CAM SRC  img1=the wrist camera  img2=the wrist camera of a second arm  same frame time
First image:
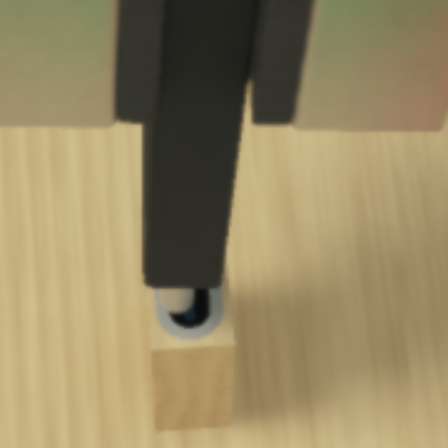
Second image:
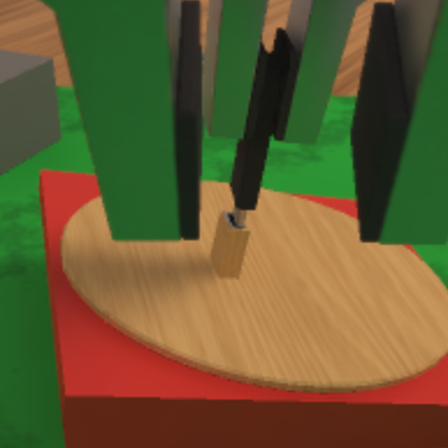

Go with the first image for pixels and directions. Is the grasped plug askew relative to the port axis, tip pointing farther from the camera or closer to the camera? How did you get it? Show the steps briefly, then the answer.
Tip at (175, 267)
20 mm back along its center line: (190, 101)
If it were straight, that would be at (172, 126)
The difference has a component of 25.4 px farther from the camera
At about 13.04 px/mm, that's 25.4 / 13.04 = 1.9 mm
Its rear end leans asin(1.9 / 20) = 5° that way, so its tip points closer to the camera
=> closer
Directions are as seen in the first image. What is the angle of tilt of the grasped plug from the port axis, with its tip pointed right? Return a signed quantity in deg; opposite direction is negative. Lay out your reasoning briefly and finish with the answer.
Tip at (175, 267)
20 mm back along its center line: (190, 101)
If it were straight, that would be at (172, 126)
The difference has a component of 18.7 px right
At about 15.32 px/mm, that's 18.7 / 15.32 = 1.2 mm
Its rear end leans asin(1.2 / 20) = 3° that way, so its tip points left
=> -3
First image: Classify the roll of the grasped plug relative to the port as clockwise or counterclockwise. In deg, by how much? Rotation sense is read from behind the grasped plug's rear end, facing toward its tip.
clockwise, 3°
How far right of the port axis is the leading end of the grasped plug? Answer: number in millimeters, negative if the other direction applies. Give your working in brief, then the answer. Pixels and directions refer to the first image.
Tip at (175, 267), port at (186, 274)
Gap along the axis ≈ 0.5 mm
Pushed straight in, it lands at (175, 270)
Its miss has a component of 11.0 px left
Scale that way ≈ 13.42 px/mm
Offset = 11.0 / 13.42 = 0.8 mm
=> -0.8
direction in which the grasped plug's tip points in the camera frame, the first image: [0.00, 0.54, 0.84]
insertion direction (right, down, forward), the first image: [0.06, 0.45, 0.89]
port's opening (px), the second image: (234, 220)
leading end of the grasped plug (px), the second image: (238, 219)
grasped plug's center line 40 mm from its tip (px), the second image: (263, 87)
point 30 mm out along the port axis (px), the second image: (258, 120)
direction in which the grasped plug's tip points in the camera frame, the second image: [-0.15, 0.79, 0.60]
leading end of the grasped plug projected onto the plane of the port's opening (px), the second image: (237, 221)
